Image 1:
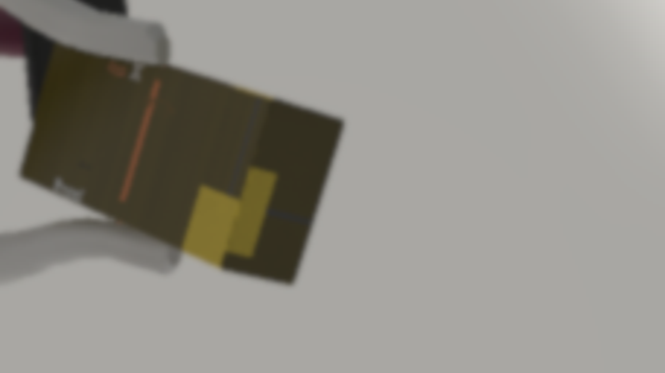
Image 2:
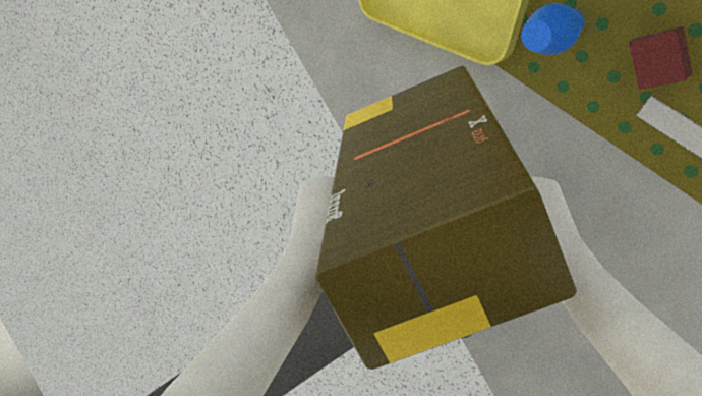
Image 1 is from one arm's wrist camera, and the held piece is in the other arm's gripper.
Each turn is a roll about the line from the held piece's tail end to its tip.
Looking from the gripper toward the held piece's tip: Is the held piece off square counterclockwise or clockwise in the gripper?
Counterclockwise
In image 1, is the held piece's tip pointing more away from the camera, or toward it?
Toward
